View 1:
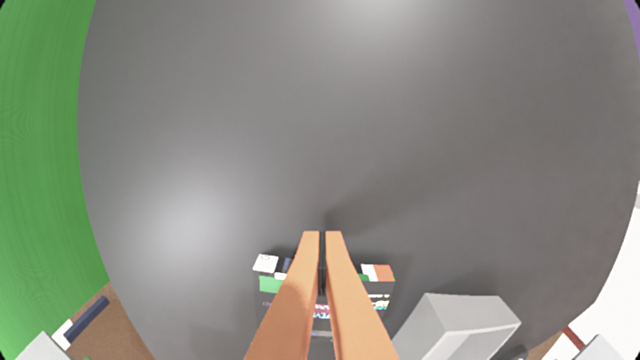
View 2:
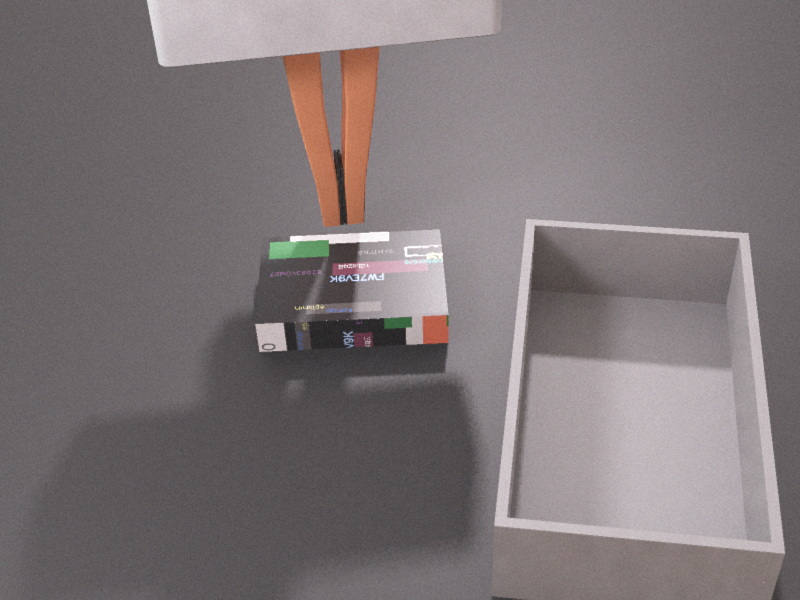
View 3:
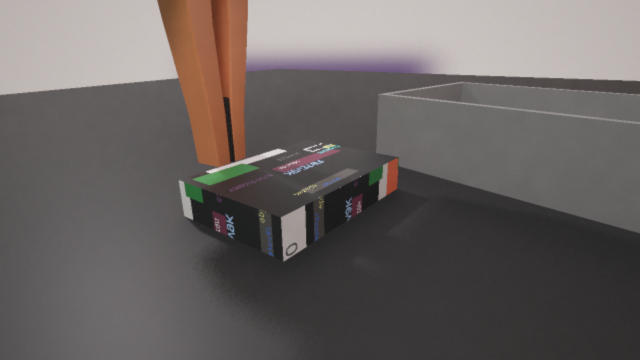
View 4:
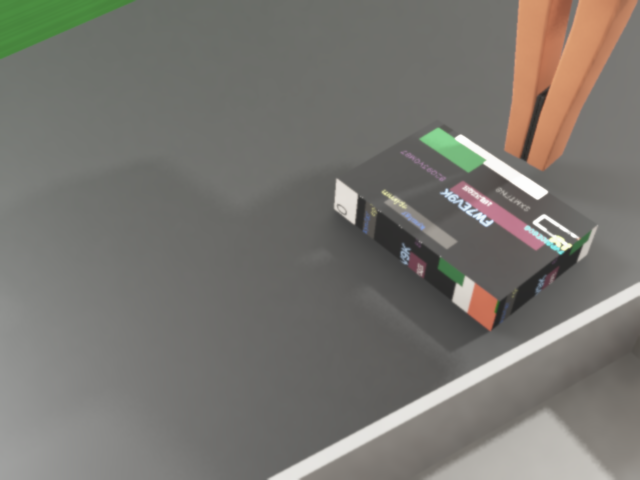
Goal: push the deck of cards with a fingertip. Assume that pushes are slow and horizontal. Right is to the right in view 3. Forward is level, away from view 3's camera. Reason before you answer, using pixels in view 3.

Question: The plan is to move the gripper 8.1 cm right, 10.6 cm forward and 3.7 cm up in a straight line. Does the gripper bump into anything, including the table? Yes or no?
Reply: Path of the gripper's tip: (222, 159) to (357, 72)
Height above the table: 1.3 cm to 4.9 cm
Nothing is in the way.
Answer: No
